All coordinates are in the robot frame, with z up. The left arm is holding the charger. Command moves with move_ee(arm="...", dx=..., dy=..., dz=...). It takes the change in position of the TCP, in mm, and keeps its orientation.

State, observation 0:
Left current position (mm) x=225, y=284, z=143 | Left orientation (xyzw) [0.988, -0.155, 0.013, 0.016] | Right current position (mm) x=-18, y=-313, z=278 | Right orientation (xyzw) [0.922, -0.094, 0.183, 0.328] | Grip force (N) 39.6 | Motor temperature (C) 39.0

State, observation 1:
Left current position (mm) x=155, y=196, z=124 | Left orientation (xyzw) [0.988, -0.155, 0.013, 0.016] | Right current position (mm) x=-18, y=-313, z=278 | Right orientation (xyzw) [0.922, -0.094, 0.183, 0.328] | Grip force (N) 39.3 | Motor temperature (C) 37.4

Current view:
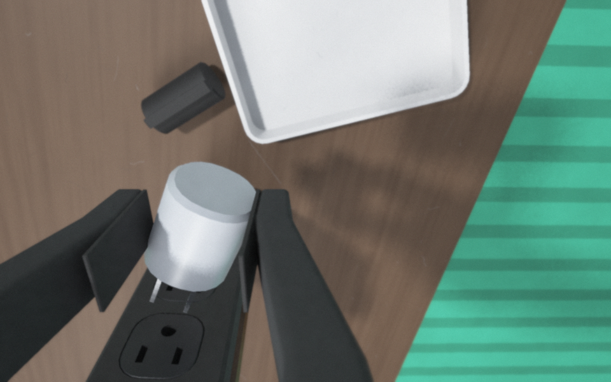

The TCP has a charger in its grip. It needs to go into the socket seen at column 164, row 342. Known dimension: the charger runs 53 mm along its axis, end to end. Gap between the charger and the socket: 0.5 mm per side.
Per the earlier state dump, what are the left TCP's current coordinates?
x=155, y=196, z=124
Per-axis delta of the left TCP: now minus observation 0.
x=-70, y=-88, z=-19
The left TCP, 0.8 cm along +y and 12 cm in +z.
move_ee(arm="left", dx=0, dy=8, dz=120)
